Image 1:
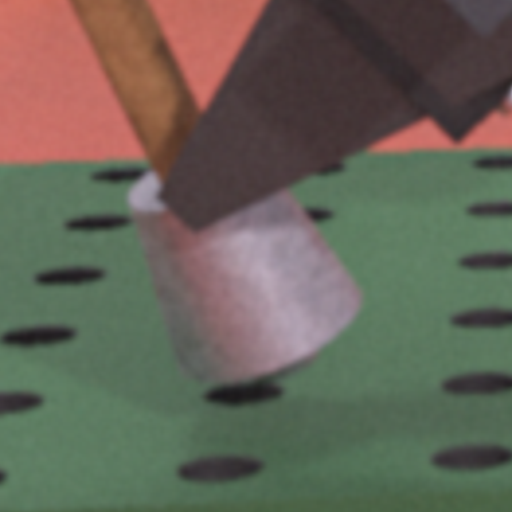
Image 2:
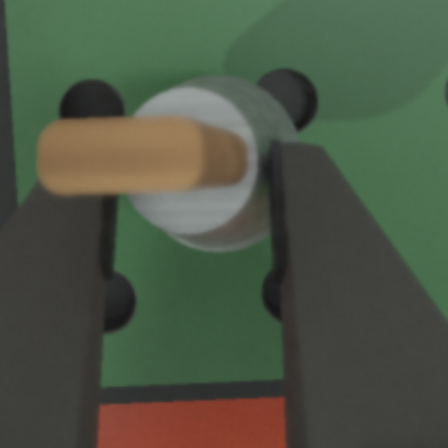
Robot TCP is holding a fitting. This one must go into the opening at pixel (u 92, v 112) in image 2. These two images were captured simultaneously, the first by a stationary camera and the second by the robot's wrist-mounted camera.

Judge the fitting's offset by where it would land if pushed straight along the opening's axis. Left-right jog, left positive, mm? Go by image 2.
21.1 mm

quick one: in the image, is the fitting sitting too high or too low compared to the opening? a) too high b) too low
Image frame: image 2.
b

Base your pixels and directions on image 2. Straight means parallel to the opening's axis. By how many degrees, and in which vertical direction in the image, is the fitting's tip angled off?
16.5° down

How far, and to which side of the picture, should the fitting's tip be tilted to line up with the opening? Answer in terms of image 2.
10.5° to the left

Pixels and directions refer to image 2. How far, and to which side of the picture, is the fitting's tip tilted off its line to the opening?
10.5° to the right
